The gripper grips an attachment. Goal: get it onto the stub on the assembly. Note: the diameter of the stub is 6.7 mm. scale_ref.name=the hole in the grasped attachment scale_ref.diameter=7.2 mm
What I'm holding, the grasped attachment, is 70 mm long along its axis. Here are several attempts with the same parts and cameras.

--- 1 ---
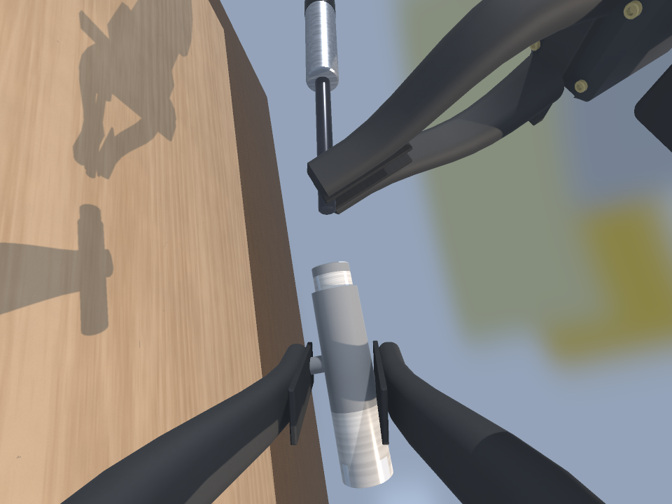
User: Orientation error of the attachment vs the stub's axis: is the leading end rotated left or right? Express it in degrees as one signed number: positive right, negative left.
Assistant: -8

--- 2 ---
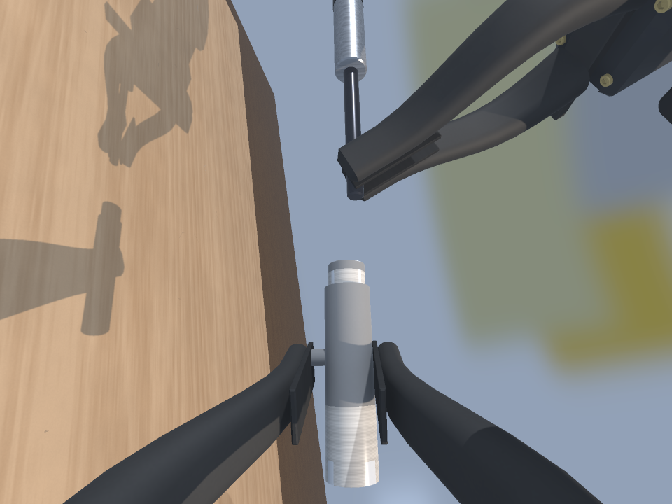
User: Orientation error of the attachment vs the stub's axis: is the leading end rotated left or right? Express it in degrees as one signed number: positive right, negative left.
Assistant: 0
